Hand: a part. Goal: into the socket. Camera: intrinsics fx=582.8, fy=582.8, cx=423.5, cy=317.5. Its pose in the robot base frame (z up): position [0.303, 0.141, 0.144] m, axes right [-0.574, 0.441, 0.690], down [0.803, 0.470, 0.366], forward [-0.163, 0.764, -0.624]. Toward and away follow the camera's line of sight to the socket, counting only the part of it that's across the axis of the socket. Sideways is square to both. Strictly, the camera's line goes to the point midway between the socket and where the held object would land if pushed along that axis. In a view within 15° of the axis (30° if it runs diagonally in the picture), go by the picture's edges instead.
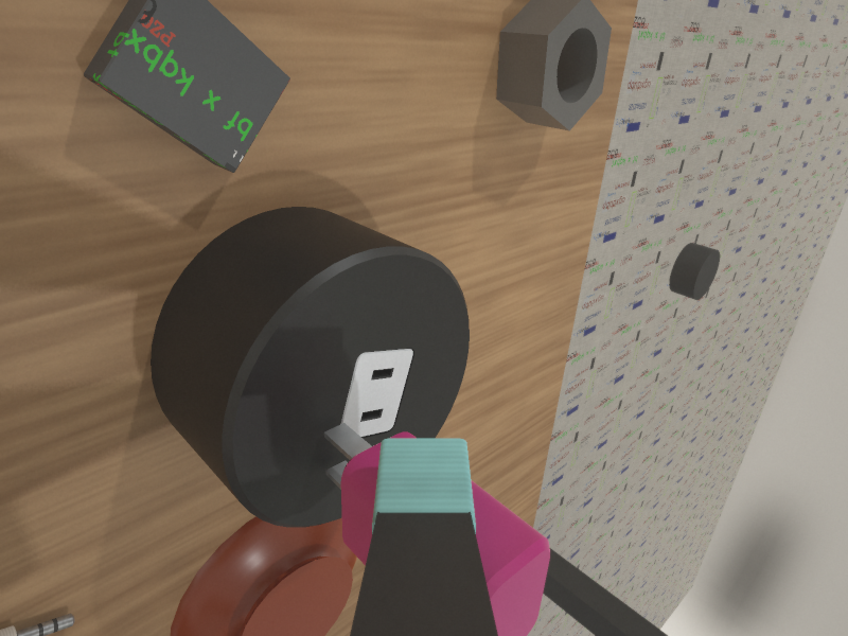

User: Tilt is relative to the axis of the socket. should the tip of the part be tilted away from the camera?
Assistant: no
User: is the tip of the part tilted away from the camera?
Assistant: yes
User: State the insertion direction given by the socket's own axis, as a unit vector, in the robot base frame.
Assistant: [0.00, 0.00, -1.00]
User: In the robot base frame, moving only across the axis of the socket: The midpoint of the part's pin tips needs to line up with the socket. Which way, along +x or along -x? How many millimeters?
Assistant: 18.0 mm -x
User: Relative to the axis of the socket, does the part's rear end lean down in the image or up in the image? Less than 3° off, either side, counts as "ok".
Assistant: ok
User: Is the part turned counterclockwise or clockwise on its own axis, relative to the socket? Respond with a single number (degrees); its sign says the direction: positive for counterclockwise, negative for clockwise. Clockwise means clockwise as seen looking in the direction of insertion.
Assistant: 17
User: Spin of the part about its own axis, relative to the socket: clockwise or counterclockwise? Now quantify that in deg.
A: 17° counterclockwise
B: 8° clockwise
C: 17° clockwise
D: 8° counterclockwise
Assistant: A
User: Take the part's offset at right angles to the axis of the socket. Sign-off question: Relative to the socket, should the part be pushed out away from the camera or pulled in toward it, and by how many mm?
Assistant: Out away from the camera, 2.3 mm
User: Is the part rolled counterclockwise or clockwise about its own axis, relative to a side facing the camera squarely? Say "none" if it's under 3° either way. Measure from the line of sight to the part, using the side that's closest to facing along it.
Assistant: clockwise
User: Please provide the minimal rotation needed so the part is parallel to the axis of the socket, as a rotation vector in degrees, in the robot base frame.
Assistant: [-2, -1, 0]
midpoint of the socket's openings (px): (377, 394)
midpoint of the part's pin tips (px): (334, 448)
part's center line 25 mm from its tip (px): (393, 502)
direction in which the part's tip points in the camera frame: [-0.66, -0.37, 0.65]
